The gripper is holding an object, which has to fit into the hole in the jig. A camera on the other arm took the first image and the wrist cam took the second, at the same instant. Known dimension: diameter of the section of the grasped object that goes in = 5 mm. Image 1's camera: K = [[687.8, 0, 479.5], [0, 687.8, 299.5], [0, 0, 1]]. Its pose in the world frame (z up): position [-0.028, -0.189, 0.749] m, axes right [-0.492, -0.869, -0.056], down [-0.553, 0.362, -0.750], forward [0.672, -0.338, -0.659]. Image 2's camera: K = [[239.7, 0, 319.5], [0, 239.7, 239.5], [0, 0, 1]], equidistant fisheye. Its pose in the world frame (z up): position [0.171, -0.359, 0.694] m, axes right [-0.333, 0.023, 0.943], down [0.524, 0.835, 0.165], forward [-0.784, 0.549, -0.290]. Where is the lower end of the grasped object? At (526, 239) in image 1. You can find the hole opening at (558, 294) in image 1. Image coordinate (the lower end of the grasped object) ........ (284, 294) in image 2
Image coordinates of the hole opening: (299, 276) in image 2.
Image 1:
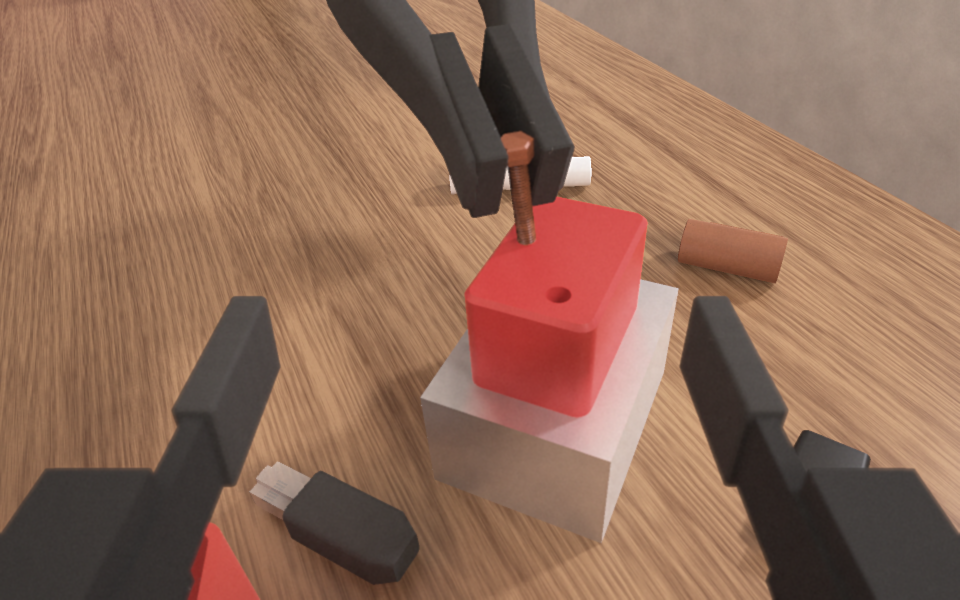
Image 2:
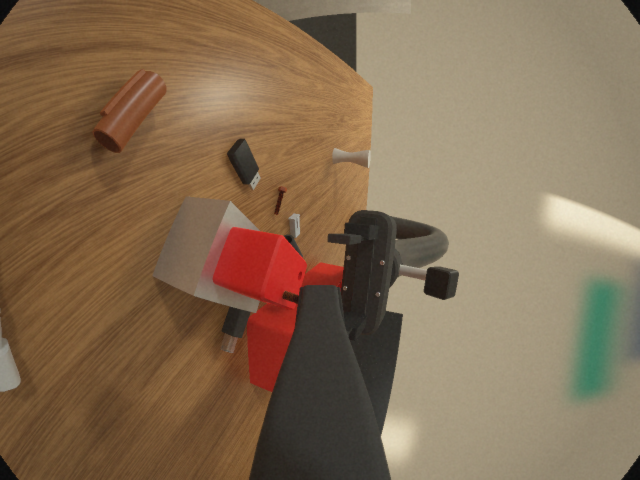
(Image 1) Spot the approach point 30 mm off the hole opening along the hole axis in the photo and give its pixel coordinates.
(561, 184)
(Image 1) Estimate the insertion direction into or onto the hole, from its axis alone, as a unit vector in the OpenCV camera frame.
[0.06, 0.75, 0.66]
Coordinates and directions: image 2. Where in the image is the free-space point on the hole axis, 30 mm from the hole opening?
(347, 286)
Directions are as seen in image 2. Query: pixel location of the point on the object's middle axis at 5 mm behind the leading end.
(292, 297)
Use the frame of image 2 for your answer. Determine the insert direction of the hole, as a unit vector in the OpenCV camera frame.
[-0.94, -0.17, 0.29]
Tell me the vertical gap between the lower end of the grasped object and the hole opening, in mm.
0.4 mm
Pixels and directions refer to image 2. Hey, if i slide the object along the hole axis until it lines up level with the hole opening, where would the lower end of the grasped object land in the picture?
(283, 294)
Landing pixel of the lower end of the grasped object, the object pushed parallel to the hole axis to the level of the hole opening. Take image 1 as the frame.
(526, 240)
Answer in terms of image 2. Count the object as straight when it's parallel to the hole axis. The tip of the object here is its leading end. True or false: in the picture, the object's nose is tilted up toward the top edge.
True
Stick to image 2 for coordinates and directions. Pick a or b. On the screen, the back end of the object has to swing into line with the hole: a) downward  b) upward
b
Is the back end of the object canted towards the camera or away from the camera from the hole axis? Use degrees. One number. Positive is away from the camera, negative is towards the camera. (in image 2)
3
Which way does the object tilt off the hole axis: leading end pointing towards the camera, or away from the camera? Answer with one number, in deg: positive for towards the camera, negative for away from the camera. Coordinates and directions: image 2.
3
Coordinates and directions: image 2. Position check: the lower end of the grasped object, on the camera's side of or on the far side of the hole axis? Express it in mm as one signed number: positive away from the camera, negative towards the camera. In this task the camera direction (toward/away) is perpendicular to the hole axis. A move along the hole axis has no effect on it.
-18.6
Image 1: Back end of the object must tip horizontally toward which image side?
Right
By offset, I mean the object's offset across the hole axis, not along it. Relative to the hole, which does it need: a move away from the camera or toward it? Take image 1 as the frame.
toward
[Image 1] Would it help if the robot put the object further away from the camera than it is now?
No
